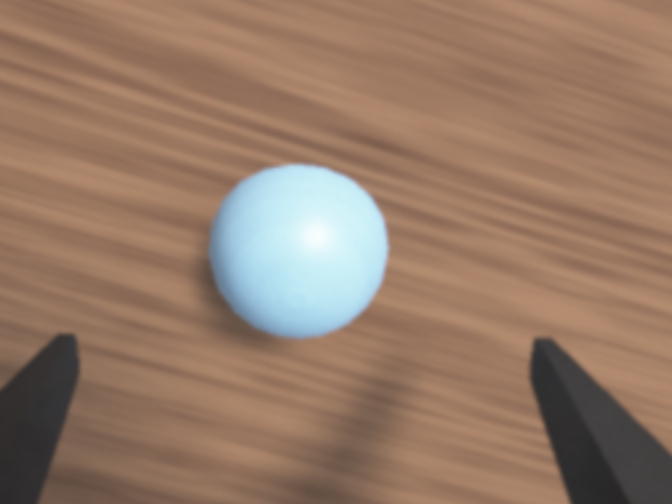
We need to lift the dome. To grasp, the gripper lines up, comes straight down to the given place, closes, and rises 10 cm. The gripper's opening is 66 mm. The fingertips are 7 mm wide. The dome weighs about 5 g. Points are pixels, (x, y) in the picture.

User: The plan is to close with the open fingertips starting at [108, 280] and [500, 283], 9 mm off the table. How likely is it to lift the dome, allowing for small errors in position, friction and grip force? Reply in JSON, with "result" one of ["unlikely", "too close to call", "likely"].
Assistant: {"result": "too close to call"}
